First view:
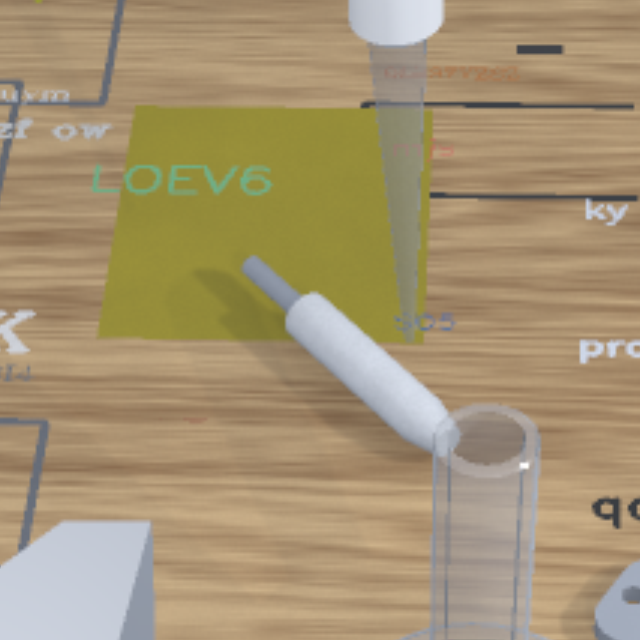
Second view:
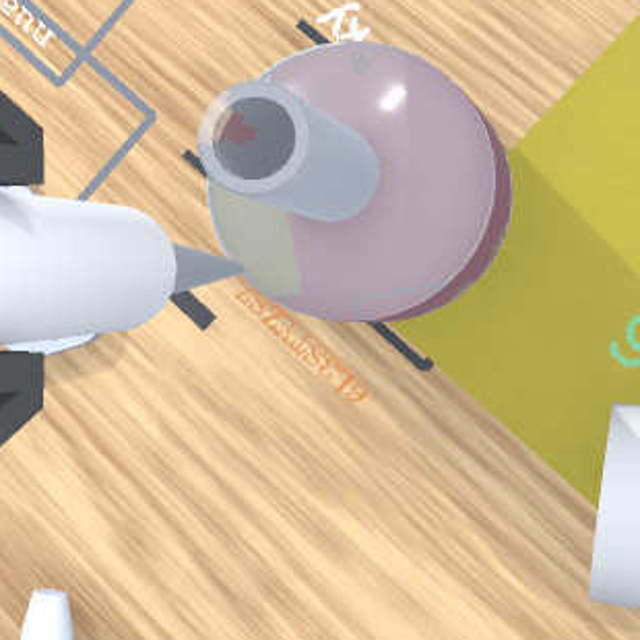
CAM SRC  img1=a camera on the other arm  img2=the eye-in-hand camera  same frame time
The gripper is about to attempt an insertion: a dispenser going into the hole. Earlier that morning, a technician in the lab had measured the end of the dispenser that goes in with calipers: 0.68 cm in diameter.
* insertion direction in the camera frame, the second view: [0.43, 0.03, 0.90]
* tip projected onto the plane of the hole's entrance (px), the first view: (409, 375)
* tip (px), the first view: (409, 339)
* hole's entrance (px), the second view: (253, 138)
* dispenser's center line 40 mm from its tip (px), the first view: (398, 71)
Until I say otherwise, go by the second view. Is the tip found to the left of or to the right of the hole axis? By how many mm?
left, 0.4 mm
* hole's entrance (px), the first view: (487, 438)
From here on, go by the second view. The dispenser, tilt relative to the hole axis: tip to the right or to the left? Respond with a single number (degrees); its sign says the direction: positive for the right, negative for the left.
-1
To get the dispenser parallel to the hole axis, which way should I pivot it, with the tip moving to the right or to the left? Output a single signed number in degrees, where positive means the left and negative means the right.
-1
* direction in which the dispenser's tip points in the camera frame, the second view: [0.42, 0.00, 0.91]
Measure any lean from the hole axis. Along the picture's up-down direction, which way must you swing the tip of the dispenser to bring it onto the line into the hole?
Downward
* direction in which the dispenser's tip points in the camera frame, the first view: [0.07, 0.66, 0.75]
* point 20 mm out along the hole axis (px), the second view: (208, 117)
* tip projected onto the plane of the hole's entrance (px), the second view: (251, 270)
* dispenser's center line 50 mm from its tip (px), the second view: (104, 268)
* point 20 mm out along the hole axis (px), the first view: (491, 315)
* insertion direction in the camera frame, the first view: [0.03, 0.65, 0.76]
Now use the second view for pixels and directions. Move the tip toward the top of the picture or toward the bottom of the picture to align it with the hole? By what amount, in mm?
up, 15.1 mm
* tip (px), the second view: (238, 268)
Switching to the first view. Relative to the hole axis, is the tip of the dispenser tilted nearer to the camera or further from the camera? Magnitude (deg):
nearer, 1°
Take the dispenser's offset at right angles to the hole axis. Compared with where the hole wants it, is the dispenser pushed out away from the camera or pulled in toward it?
Pushed out
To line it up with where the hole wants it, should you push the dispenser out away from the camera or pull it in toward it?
Pull in
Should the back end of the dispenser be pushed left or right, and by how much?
Right, 2°
